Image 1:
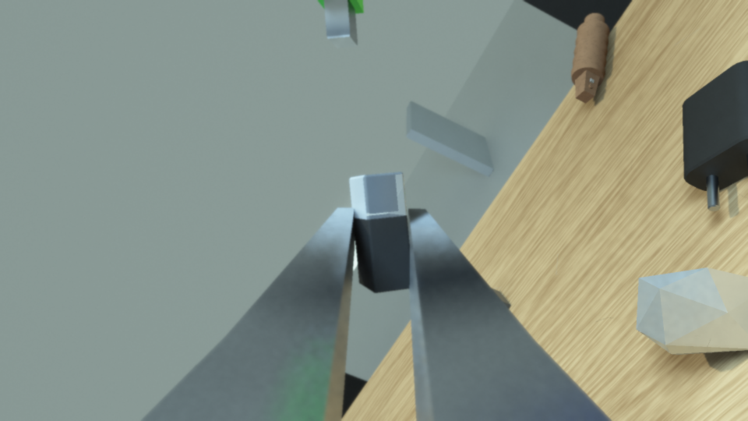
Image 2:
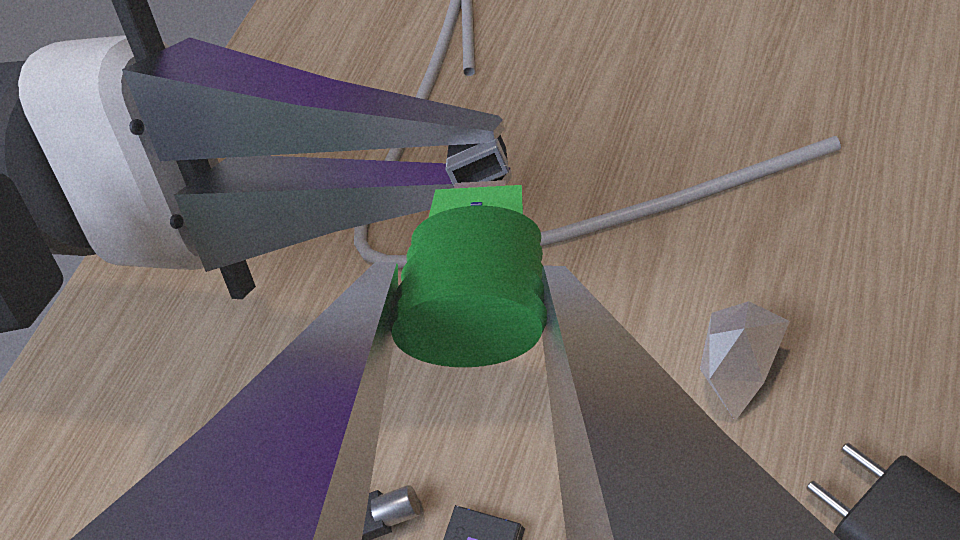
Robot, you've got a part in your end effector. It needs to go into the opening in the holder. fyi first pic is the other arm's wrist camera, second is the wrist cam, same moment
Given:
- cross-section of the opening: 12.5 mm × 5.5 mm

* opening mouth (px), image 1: (374, 174)
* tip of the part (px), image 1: (343, 42)
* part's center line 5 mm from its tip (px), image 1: (341, 18)
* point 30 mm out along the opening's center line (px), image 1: (361, 34)
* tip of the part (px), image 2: (481, 191)
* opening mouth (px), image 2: (477, 170)
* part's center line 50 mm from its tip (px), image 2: (470, 292)
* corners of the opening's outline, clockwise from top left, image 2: (452, 171), (494, 152), (502, 170), (460, 188)
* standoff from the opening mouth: 29.0 mm
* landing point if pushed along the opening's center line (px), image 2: (480, 155)
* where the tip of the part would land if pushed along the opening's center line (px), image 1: (355, 176)
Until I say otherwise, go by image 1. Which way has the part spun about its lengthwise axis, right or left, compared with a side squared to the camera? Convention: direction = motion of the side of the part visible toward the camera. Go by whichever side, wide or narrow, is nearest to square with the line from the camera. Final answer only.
left
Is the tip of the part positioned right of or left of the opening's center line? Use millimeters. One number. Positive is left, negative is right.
4.1
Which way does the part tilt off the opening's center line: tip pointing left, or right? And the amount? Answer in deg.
left, 1°
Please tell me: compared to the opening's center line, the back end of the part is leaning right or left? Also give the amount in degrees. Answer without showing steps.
right, 1°
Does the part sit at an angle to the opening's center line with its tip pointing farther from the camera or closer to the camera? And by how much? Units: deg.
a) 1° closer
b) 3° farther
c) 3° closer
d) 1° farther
b
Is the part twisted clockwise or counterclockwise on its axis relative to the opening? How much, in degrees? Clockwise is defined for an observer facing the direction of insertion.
clockwise, 20°
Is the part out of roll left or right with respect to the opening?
left
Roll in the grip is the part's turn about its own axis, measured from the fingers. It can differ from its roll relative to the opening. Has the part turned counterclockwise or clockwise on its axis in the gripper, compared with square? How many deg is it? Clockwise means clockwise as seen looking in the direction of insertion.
counterclockwise, 6°
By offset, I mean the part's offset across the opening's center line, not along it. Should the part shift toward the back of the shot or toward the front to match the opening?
Toward the front
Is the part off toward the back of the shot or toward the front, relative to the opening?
Toward the back
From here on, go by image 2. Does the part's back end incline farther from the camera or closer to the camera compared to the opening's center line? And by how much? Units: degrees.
farther, 1°
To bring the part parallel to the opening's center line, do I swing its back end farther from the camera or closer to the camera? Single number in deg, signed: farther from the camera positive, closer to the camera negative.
-1
